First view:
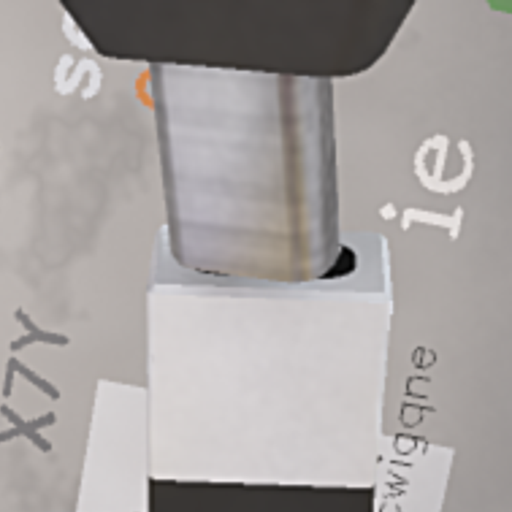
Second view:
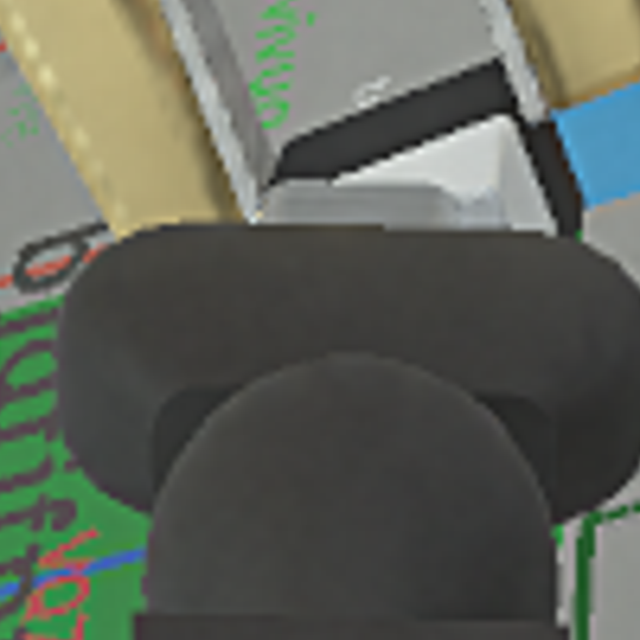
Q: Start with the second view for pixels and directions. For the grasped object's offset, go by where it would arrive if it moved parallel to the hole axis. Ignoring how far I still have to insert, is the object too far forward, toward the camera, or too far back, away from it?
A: It's too far forward.

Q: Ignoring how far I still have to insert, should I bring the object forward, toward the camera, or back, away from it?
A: I should bring it back.

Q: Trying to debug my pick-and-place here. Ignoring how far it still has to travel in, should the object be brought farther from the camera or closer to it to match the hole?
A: Farther

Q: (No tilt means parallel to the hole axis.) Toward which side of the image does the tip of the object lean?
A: Left

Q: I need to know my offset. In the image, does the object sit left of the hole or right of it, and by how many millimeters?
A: Left of it, 2.6 mm

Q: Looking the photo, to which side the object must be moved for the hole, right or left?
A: Right

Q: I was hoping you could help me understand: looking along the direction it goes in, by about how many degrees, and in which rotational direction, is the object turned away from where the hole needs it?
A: 24° clockwise

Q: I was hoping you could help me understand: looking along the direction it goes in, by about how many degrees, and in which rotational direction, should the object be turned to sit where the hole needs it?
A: 24° counterclockwise

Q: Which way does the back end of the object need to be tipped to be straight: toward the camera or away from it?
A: The back end needs to be tipped away from the camera.
